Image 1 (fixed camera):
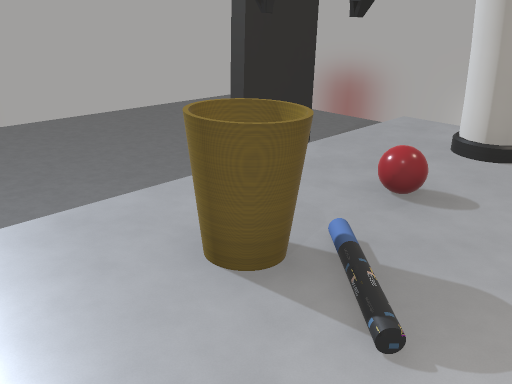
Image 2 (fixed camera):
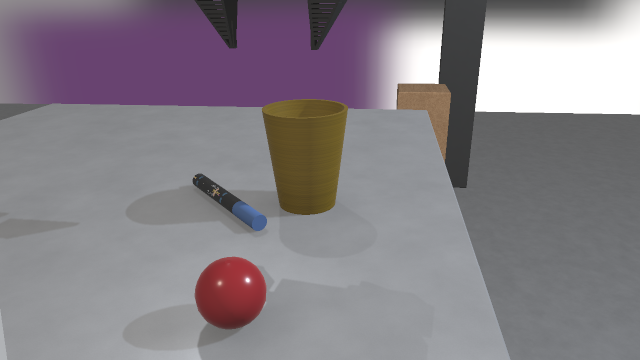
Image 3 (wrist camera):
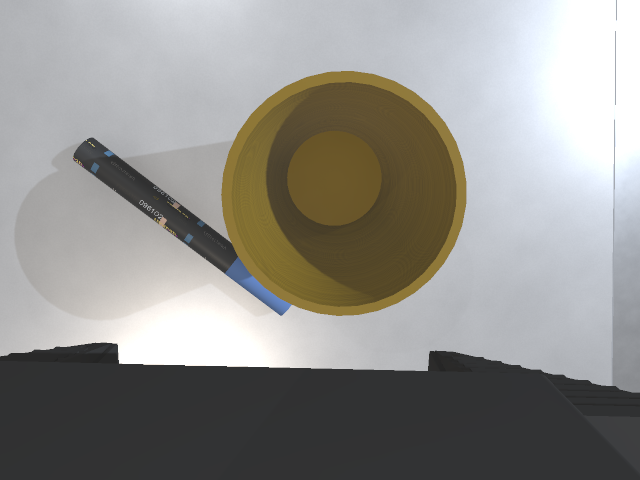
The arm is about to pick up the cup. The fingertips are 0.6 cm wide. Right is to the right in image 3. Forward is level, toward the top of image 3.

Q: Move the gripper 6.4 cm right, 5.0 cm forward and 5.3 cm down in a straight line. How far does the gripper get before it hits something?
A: All the way
